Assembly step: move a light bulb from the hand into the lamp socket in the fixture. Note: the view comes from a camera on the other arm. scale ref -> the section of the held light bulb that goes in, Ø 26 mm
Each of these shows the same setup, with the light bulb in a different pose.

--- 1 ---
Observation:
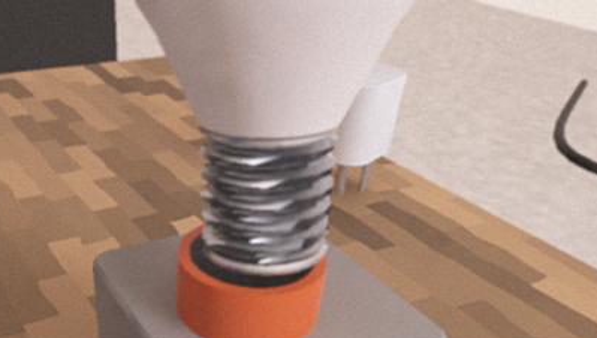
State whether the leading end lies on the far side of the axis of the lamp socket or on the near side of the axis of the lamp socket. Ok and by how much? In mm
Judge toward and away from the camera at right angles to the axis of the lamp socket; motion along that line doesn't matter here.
1 mm to the near side
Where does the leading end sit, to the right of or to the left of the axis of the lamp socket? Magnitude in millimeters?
2 mm right

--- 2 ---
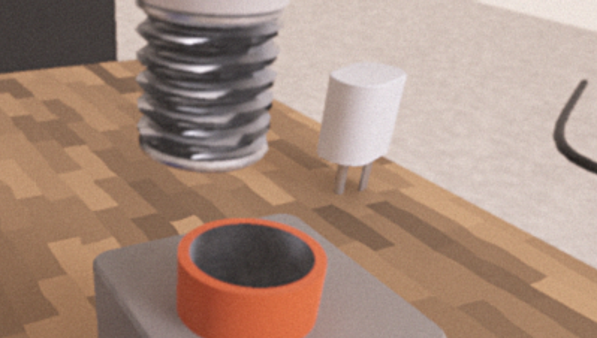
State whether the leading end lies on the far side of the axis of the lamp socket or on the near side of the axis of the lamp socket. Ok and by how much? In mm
5 mm to the far side
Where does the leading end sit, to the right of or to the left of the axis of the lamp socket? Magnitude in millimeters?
12 mm left

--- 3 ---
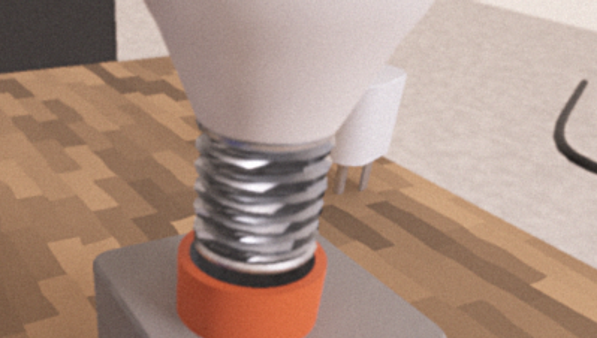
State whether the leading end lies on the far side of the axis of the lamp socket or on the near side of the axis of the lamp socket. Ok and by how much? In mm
0 mm
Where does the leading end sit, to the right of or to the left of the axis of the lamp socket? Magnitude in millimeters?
0 mm

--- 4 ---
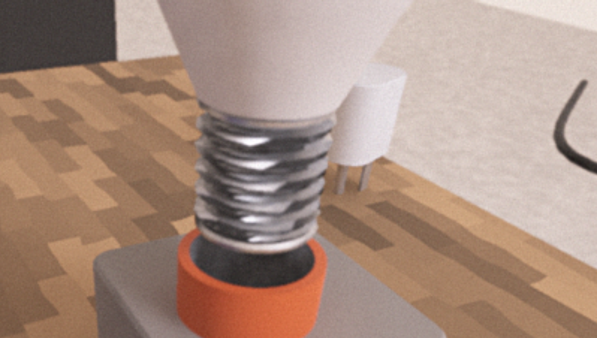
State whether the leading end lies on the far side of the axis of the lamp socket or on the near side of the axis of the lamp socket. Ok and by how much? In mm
2 mm to the far side
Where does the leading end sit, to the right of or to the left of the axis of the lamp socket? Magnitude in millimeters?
0 mm
